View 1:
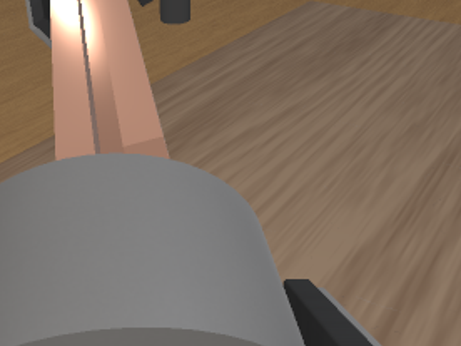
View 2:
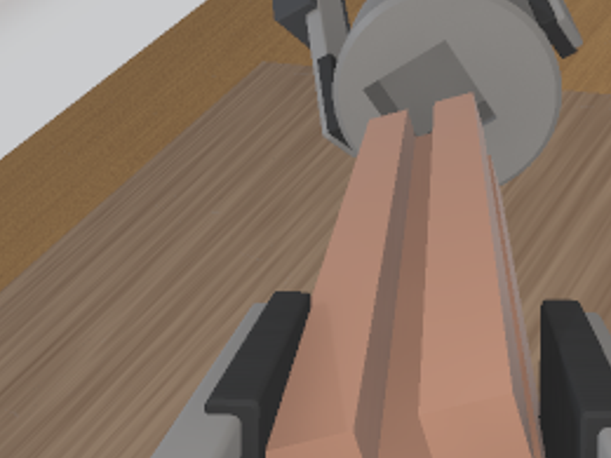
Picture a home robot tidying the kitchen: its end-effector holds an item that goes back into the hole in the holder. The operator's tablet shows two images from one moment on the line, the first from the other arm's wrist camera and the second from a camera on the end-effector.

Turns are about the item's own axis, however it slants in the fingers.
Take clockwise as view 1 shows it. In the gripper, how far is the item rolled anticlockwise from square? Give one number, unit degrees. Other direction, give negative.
-17
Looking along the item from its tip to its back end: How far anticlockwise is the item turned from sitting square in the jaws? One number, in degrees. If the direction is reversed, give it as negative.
-17
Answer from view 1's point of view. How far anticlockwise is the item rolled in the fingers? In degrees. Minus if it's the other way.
-17
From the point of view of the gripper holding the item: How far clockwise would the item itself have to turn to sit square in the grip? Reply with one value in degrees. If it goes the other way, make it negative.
17
